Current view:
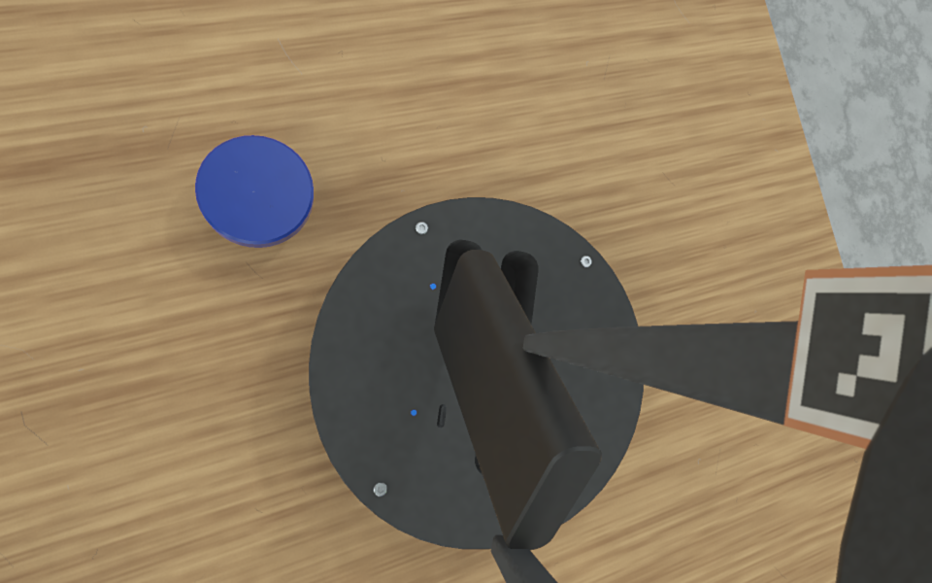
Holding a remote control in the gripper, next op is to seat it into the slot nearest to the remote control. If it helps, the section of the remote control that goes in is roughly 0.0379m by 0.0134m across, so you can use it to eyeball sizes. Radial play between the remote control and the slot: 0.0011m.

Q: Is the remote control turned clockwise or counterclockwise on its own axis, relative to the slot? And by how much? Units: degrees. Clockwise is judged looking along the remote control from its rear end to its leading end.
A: 1° counterclockwise
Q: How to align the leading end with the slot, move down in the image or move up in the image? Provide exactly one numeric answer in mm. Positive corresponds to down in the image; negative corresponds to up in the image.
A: -3.7
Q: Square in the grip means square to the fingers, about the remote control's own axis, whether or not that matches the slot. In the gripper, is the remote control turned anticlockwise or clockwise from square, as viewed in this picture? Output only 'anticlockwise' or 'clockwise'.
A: anticlockwise
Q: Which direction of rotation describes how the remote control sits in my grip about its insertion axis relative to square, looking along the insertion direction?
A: Counterclockwise
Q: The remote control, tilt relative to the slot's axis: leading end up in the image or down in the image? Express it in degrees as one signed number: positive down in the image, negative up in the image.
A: -41
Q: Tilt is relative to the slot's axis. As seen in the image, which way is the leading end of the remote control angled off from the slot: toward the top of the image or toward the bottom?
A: top
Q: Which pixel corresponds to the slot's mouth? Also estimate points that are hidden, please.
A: [460, 291]
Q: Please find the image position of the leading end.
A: [463, 295]
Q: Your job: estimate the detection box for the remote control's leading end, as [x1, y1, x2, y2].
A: [435, 250, 492, 336]
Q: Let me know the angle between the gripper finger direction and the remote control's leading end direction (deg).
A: 35
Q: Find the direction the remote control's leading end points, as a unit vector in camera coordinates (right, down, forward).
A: [-0.27, -0.57, 0.78]
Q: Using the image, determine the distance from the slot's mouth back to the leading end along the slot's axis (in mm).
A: 19.4
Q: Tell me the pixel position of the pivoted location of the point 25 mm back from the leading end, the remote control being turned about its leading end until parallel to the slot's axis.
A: [483, 287]
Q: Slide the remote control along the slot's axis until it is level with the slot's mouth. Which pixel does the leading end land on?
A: [450, 300]
